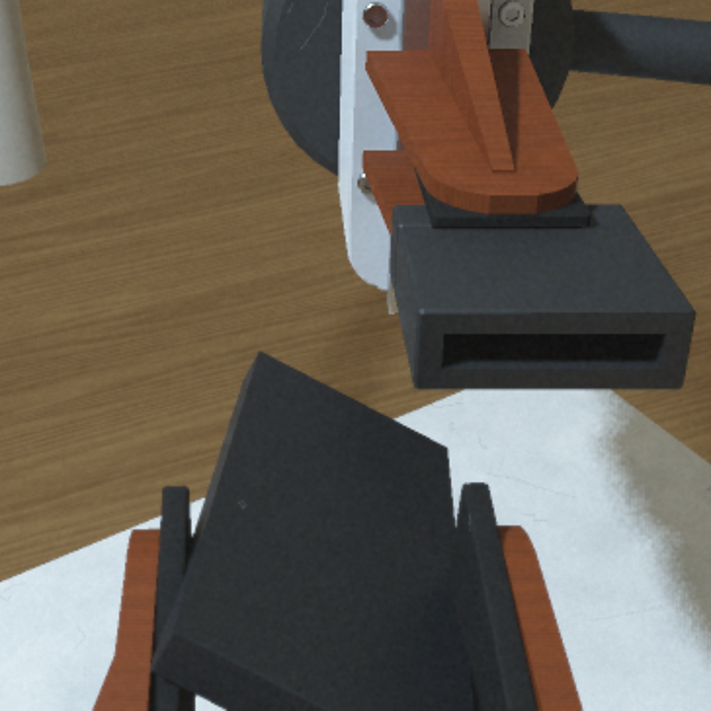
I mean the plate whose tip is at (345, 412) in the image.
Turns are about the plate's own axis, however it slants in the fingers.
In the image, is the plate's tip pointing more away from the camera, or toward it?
Away
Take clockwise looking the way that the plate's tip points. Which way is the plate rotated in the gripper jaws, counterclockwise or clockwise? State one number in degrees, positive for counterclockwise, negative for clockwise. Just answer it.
-27.3
